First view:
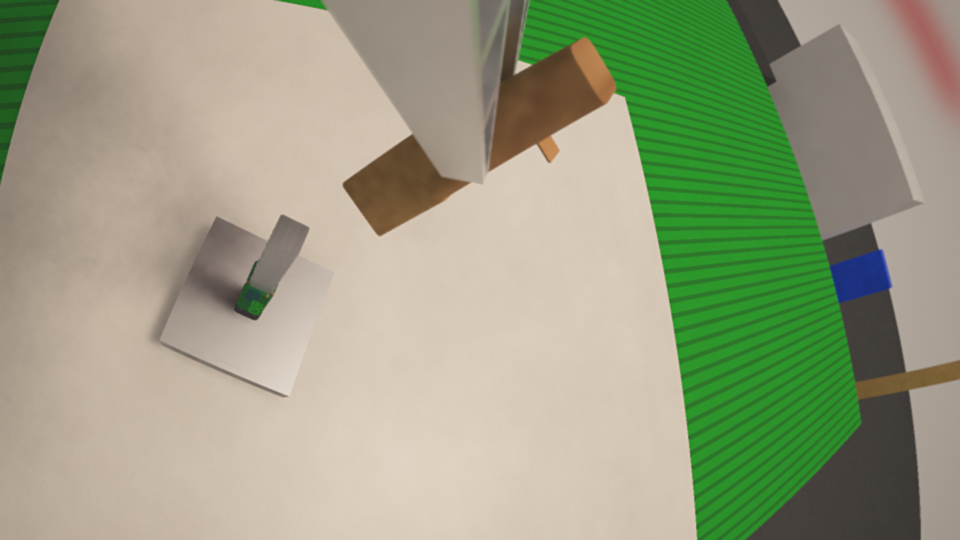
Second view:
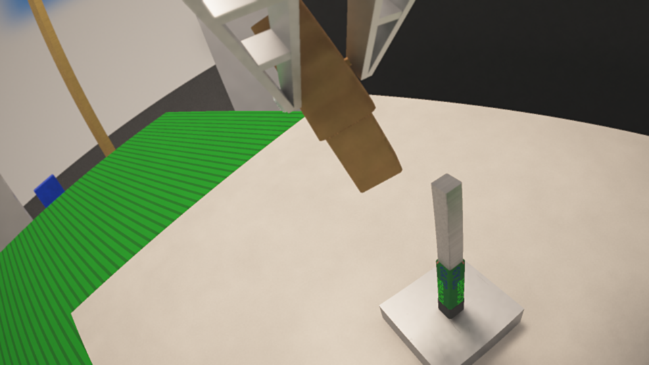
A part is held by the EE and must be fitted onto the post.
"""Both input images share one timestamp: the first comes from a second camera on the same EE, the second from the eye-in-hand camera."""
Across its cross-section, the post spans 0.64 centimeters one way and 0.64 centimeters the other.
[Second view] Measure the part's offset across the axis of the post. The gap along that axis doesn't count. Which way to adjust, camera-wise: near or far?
Near.

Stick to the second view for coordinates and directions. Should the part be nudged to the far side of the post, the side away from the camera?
No

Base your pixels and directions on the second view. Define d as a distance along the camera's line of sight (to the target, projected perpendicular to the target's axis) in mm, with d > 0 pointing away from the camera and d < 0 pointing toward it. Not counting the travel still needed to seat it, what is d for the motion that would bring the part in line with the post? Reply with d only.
-2.8

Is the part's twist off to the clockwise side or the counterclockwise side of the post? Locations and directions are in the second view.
clockwise

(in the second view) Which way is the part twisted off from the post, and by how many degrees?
Clockwise, 25°

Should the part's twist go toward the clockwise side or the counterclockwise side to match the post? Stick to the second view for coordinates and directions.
counterclockwise

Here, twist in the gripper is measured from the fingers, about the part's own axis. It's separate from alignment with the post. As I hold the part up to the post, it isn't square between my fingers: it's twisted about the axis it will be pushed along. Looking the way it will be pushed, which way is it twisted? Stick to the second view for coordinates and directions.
Clockwise

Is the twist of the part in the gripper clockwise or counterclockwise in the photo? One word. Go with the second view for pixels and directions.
clockwise

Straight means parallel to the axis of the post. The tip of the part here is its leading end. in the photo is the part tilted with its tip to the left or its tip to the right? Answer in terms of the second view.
right

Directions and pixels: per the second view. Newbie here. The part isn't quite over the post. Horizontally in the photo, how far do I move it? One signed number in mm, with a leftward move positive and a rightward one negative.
-17.7 mm

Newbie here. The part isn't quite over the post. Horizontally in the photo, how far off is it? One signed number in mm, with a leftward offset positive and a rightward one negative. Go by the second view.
+17.7 mm

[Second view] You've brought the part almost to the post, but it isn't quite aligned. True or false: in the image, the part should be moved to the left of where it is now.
False

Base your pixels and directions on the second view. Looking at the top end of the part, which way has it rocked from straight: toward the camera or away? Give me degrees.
Away from the camera, 7°
